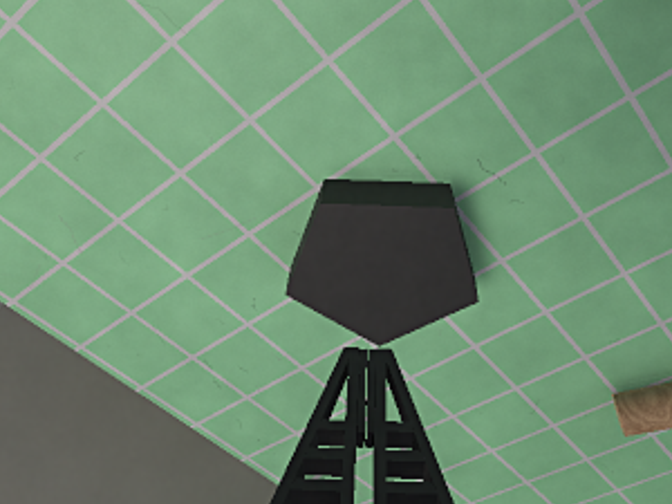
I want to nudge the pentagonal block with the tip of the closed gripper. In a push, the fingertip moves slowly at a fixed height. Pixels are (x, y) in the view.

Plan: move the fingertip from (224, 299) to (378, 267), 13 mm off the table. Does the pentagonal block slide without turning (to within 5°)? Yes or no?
Yes
